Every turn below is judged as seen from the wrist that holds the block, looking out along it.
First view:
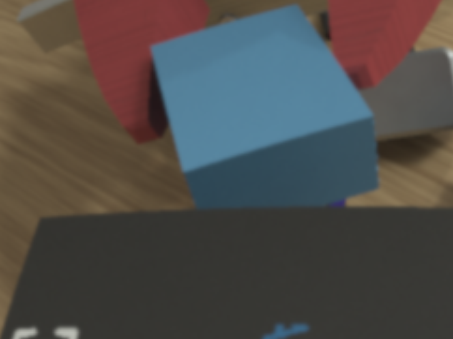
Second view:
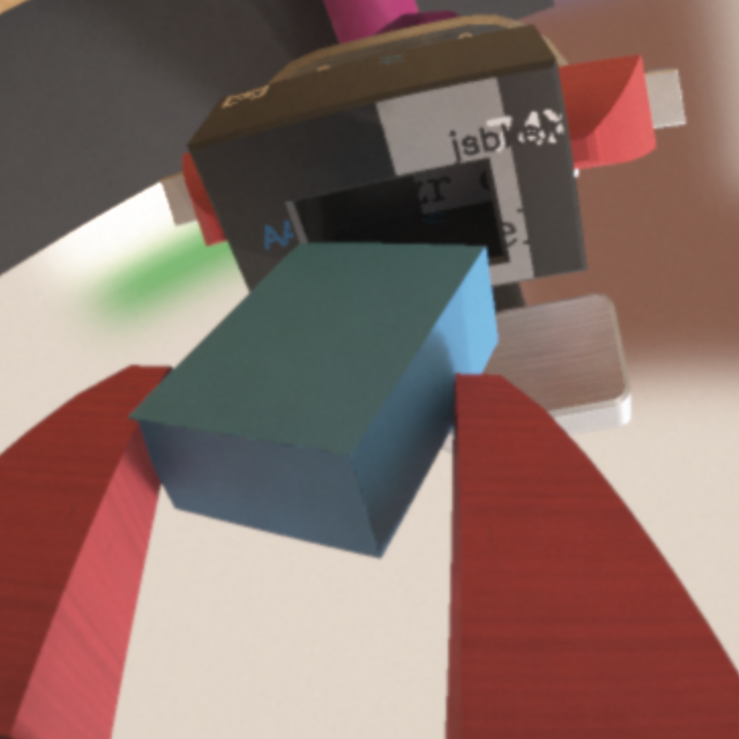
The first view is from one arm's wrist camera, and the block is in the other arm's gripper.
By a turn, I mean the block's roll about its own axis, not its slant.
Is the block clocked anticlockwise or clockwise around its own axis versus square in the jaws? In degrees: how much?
anticlockwise, 12°
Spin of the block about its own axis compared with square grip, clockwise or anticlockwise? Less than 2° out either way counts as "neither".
anticlockwise
